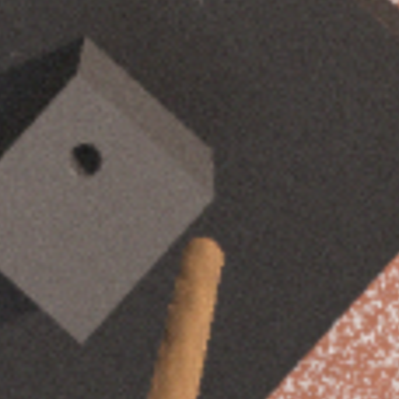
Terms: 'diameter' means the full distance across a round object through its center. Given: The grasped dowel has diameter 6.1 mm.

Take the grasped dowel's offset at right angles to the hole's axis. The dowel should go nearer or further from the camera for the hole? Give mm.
Further, 11.1 mm.
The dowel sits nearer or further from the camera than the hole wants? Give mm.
Nearer, 11.1 mm.
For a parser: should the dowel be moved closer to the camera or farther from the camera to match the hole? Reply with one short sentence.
It should be moved farther from the camera.
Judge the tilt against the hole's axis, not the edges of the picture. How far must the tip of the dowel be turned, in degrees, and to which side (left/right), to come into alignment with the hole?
8.0 degrees, left
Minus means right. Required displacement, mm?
21.4 mm
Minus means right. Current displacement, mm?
-21.4 mm
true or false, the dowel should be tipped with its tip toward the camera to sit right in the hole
false
